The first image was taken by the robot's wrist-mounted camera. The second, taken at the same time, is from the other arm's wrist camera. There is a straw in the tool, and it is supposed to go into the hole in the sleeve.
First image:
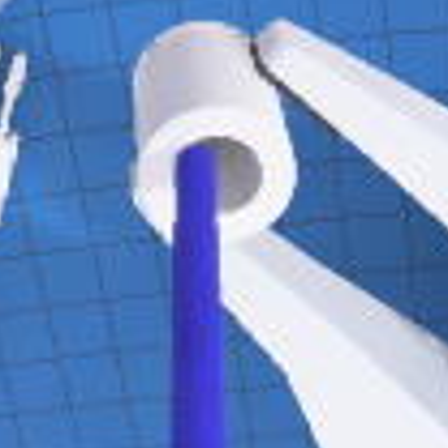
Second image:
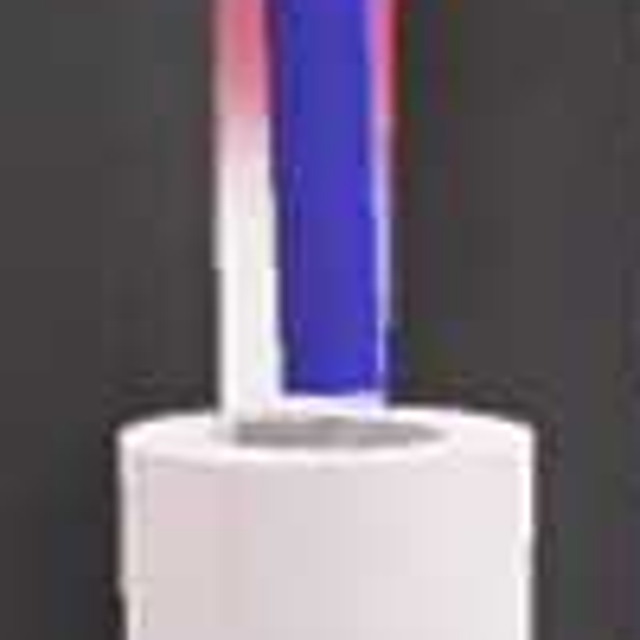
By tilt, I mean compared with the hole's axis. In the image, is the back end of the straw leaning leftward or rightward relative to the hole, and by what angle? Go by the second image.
Leftward, 2°

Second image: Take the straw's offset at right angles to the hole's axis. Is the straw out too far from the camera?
Yes

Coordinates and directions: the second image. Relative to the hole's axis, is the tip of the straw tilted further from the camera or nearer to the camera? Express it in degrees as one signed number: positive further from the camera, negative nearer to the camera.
-2
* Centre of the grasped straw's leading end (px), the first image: (195, 162)
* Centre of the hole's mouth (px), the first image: (217, 176)
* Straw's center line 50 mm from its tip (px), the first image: (197, 364)
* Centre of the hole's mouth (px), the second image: (326, 433)
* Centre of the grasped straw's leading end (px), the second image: (330, 391)
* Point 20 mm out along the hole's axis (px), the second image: (324, 55)
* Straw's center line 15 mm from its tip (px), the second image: (319, 119)
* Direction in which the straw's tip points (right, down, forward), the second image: [0.04, 0.96, 0.29]
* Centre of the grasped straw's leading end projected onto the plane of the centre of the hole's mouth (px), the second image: (331, 422)
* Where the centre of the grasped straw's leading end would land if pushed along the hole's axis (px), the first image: (194, 157)
